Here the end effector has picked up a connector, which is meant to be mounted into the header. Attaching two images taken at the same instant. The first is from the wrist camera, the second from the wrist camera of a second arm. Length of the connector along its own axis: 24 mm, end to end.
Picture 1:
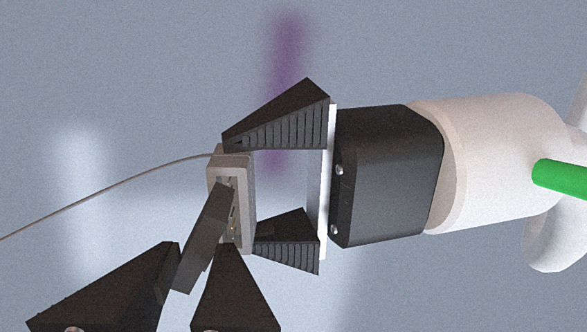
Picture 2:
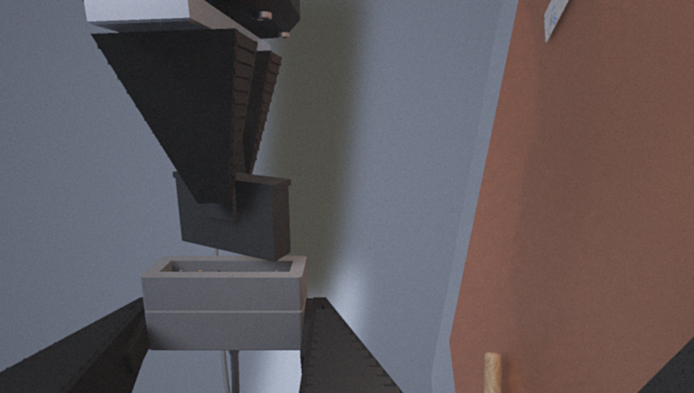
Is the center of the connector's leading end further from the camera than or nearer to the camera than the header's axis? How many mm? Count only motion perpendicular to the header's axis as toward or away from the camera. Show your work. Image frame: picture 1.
Picture 1: leading end at [208, 218], header at [229, 214]
Picture 2: leading end at [234, 246], header at [228, 266]
Let g be the gap along the axis, d the offset away from picture 1's camera, and s the offset to the right in picture 1
s ≈ -8.3 mm
In picture 1 it looks 4.1 mm out along the axis: 0.62 g + 0.79 d + 0.03 s = 4.1
In picture 2 it looks 6.0 mm out along the axis: 0.93 g + 0.22 d - 0.3 s = 6.0
Solving: g = 3.0 mm, d = 3.1 mm
So: further, 3.1 mm
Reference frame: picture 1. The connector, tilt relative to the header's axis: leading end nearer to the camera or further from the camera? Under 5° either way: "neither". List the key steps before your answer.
Leading end at [208, 218]
20 mm back along its center line: [198, 250]
If it were straight, that would be at [196, 250]
The difference has a component of 0.5 px nearer to the camera
At about 1.92 px/mm, that's 0.5 / 1.92 = 0.3 mm
Its back end leans asin(0.3 / 20) = 1° that way, so its leading end points further from the camera
So: neither
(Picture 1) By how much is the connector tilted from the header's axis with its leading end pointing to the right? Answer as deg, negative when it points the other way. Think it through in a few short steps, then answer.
Leading end at [208, 218]
20 mm back along its center line: [198, 250]
If it were straight, that would be at [196, 250]
The difference has a component of 1.5 px to the right
At about 2.62 px/mm, that's 1.5 / 2.62 = 0.6 mm
Its back end leans asin(0.6 / 20) = 2° that way, so its leading end points to the left
So: -2
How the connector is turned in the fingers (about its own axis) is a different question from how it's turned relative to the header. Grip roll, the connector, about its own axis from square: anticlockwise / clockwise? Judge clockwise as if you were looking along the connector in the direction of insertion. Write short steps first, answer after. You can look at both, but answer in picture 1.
Across its leading end, its midline runs from [199, 215] to [217, 222]
Square in the fingers, that would run from [198, 218] to [218, 218]
So it's rolled about 27° clockwise
So: clockwise
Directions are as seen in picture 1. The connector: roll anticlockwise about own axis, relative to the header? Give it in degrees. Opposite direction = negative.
-27
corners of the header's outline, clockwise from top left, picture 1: [215, 175], [237, 176], [242, 248], [223, 248]
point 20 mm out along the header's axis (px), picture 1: [221, 244]
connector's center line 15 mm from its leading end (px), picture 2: [231, 203]
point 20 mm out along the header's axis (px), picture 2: [224, 203]
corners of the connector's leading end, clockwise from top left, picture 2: [181, 241], [200, 233], [290, 252], [274, 262]
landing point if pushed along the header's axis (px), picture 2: [235, 255]
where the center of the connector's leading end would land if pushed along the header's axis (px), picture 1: [210, 214]
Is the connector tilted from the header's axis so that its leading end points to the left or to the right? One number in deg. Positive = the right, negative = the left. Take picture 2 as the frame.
0
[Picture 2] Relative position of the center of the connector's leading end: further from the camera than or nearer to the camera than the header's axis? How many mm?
further, 8.6 mm
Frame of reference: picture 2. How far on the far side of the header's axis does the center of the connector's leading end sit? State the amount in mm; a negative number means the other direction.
8.6
